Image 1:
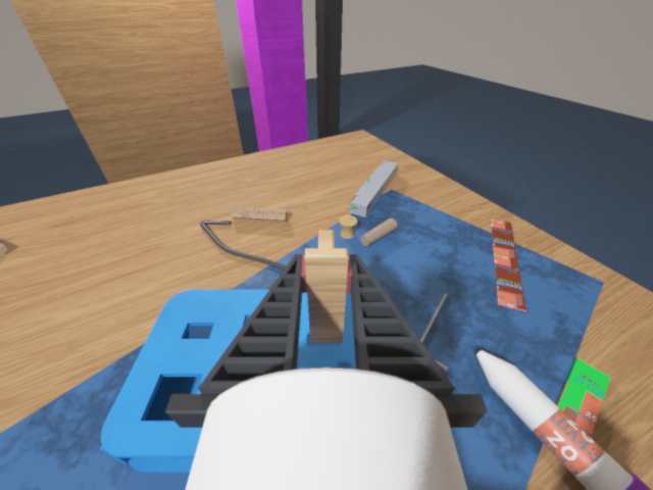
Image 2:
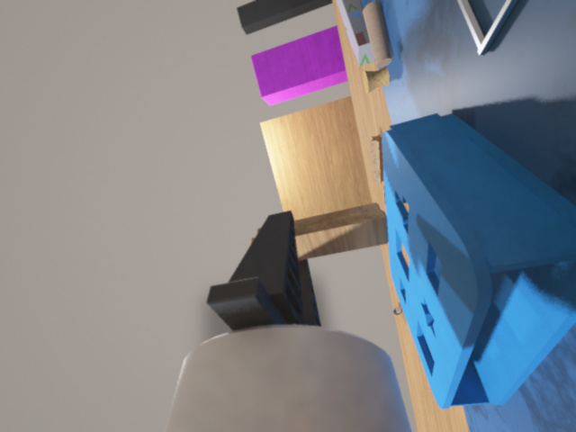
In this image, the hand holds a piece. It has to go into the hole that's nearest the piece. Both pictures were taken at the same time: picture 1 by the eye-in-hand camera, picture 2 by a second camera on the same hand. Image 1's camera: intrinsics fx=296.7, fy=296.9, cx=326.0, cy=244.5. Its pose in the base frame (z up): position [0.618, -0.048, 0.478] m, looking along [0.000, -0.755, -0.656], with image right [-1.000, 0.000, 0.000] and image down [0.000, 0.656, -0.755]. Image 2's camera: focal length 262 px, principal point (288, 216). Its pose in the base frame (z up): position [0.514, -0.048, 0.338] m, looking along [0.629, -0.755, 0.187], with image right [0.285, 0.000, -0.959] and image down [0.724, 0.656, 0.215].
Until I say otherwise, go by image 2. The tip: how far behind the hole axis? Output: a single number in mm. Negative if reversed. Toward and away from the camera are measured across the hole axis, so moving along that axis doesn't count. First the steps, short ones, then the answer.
Image 2: tip at (383, 218), hole at (401, 208)
Image 1: tip at (326, 329), hole at (323, 330)
Let g be the gap along the axis, d the offset away from image 2's camera, and s the offset downward in image 2
s ≈ 3.5 mm
In image 2 it looks 9.9 mm out along the axis: 0.98 g + 0.22 d = 9.9
In image 1 it looks 1.8 mm across the axis (right is positive): -0.68 d - 0.73 s = 1.8
Solving: g = 11.5 mm, d = -6.4 mm
So: -6.4

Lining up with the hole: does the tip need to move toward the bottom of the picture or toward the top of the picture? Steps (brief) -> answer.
Tip at (383, 218), hole at (401, 208)
Gap along the axis ≈ 11.6 mm
Pushed straight in, it lands at (405, 213)
Its miss has a component of 6.4 px toward the bottom of the picture
Scale that way ≈ 1.85 px/mm
Offset = 6.4 / 1.85 = 3.5 mm
So: Up
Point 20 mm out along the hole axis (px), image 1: (323, 312)
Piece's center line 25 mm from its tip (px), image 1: (326, 305)
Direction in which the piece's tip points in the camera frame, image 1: [0.00, 0.75, 0.66]
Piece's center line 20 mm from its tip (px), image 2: (346, 226)
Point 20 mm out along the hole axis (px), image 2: (364, 215)
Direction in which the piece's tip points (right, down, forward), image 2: [0.96, -0.21, -0.19]
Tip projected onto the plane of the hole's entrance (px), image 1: (326, 339)

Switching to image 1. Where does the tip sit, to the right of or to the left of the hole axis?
Right
